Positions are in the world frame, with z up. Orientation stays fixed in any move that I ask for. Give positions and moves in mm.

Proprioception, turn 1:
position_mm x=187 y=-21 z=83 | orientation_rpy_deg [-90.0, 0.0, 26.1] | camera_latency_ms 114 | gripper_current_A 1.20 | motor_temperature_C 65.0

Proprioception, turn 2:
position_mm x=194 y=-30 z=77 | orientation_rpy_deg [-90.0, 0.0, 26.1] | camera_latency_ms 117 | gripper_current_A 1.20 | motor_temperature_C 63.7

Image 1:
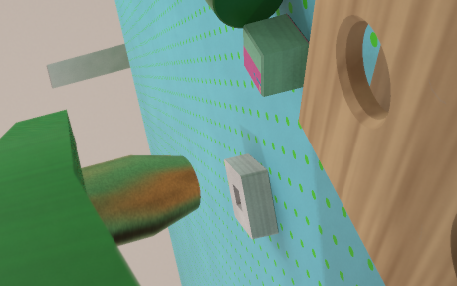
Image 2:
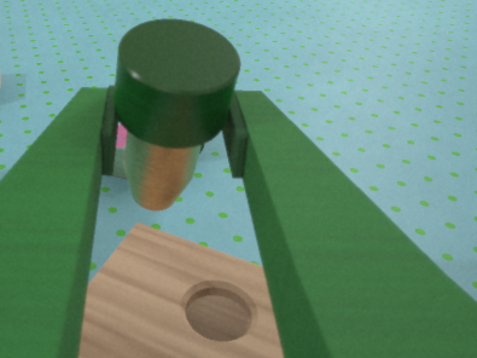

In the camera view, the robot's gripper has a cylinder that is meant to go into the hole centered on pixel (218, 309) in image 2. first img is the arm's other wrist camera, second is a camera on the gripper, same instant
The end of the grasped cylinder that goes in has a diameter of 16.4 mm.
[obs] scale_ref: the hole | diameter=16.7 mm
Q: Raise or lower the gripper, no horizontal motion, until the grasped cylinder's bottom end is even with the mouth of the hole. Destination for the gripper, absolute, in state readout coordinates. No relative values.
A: x=194 y=-30 z=47

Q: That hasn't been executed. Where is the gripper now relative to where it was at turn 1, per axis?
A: x=7 y=-9 z=-6

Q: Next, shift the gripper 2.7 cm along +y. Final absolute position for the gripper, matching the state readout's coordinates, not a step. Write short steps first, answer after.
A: Now at x=194 y=-30 z=77
Move by x=0 y=27 z=0
x: 194 + 0 = 194
y: -30 + 27 = -3
z: 77 + 0 = 77
So: x=194 y=-3 z=77
